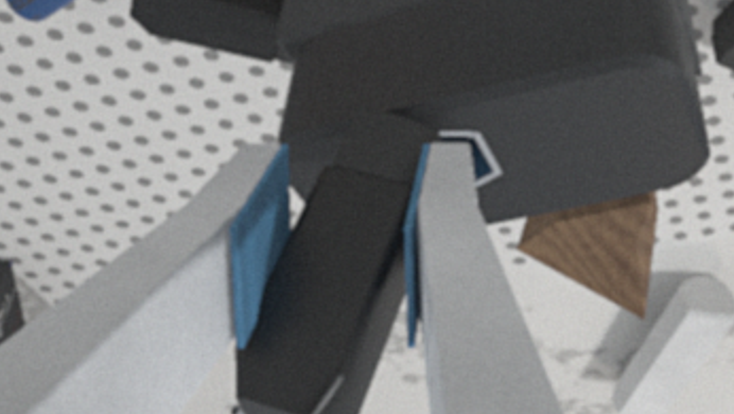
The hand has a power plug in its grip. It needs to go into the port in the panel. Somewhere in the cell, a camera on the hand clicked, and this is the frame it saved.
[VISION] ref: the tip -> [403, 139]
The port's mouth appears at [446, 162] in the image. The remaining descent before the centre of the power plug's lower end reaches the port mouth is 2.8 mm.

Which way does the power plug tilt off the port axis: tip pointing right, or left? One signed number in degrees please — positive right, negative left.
16
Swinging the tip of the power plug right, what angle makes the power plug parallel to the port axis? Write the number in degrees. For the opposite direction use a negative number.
-16
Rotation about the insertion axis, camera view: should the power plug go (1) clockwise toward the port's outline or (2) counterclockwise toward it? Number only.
2
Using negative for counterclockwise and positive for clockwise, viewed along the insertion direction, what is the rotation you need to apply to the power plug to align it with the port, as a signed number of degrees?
-19°
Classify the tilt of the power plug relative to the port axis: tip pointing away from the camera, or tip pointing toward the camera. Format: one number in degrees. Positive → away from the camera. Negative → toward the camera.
-7
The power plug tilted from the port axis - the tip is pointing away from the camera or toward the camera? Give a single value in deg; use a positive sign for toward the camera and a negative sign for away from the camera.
7
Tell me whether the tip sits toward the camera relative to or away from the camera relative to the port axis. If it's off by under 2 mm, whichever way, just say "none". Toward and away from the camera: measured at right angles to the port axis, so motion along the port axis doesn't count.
toward
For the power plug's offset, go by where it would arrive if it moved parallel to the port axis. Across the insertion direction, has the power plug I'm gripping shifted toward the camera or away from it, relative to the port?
It has shifted toward the camera.
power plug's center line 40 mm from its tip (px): [308, 357]
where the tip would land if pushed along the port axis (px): [404, 127]
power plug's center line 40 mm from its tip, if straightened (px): [382, 356]
